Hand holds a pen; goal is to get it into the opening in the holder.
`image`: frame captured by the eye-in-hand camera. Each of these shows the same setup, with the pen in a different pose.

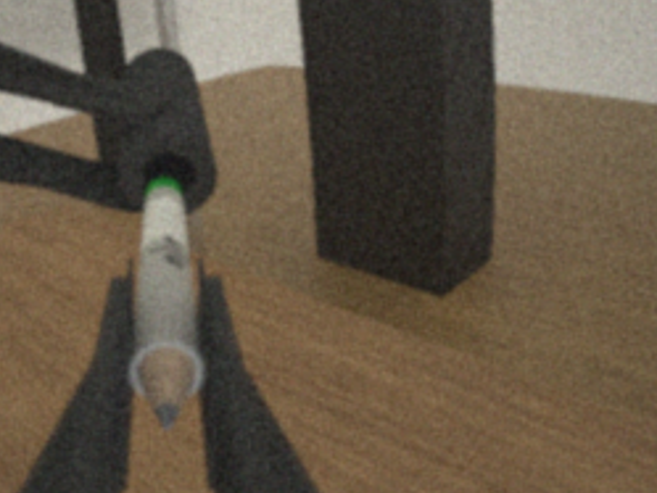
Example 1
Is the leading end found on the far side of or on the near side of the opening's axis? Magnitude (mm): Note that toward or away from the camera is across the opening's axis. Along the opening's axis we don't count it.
2.3 mm to the far side
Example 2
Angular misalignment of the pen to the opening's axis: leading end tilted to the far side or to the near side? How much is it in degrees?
17° to the far side
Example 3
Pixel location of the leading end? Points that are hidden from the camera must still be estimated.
(163, 195)
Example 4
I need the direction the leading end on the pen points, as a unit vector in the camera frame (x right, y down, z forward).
[0.00, -0.28, 0.96]

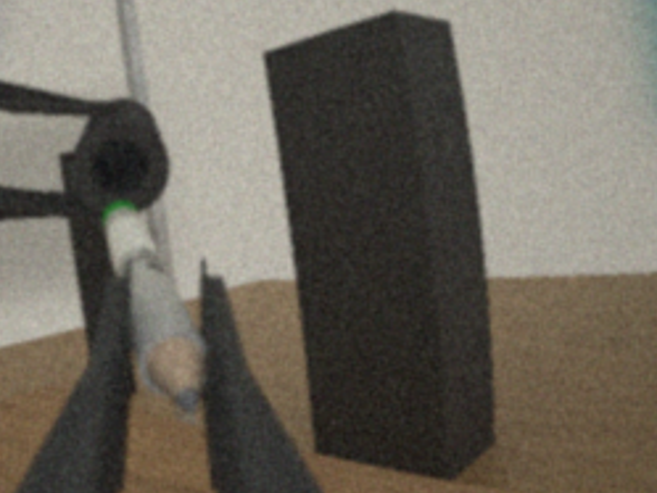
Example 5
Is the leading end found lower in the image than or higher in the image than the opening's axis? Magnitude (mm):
13.8 mm lower
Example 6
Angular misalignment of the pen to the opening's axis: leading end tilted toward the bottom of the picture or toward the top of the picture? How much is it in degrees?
3° down
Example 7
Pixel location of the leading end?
(121, 218)
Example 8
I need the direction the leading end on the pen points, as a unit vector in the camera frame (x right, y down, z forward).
[-0.14, -0.20, 0.97]
